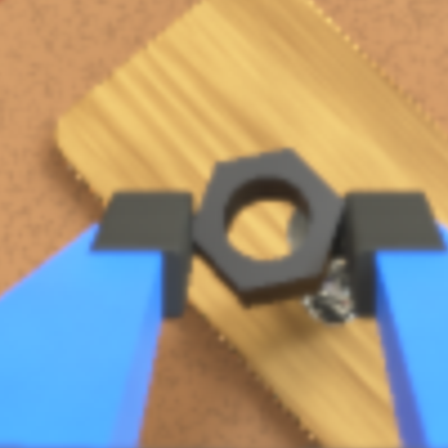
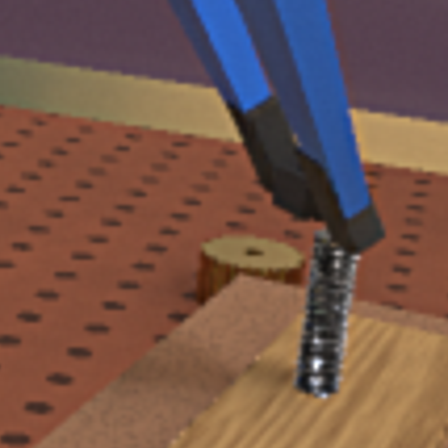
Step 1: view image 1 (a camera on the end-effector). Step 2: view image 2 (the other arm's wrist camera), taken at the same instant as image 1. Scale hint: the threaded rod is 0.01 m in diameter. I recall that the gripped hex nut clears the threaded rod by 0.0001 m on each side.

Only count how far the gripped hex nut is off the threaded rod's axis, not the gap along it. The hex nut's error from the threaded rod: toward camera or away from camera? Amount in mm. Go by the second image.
Away from camera, 4 mm.
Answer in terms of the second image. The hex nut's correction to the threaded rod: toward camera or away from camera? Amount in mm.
Toward camera, 4 mm.
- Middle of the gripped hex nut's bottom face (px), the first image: (270, 240)
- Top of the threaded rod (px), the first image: (325, 228)
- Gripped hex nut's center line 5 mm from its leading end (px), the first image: (268, 226)
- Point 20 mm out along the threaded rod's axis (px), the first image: (318, 178)
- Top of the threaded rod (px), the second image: (337, 235)
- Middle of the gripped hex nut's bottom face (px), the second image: (313, 209)
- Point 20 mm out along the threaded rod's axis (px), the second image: (350, 141)
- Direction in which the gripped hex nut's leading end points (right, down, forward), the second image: [-0.17, 0.93, 0.31]
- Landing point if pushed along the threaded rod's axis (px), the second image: (311, 226)
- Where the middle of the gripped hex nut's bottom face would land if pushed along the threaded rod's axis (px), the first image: (272, 248)
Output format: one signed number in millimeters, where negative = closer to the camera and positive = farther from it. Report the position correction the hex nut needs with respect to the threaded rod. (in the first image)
1
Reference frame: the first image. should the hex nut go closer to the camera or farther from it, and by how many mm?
farther from the camera, 1 mm
